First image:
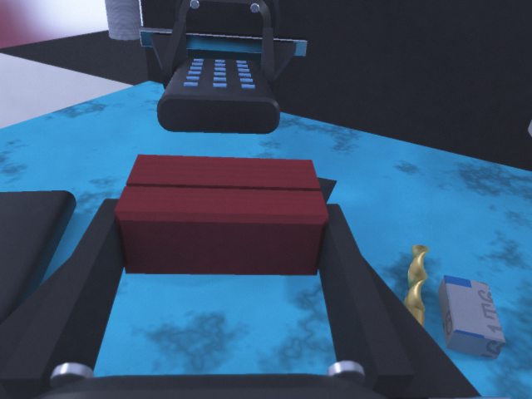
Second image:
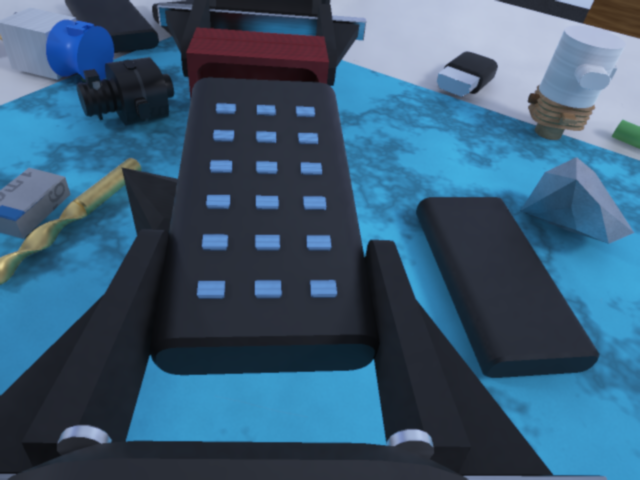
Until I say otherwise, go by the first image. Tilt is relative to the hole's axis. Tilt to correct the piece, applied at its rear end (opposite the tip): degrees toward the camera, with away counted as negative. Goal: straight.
8°
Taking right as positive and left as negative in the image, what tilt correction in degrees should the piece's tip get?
-2°
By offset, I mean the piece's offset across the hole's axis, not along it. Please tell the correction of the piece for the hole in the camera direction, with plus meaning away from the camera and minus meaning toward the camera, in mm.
+9 mm
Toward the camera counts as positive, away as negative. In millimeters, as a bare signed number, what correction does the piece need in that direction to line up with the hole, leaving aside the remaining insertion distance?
-9
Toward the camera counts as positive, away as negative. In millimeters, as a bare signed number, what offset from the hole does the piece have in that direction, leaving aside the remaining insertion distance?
9
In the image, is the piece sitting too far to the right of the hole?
No
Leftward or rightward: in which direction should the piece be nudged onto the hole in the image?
Rightward
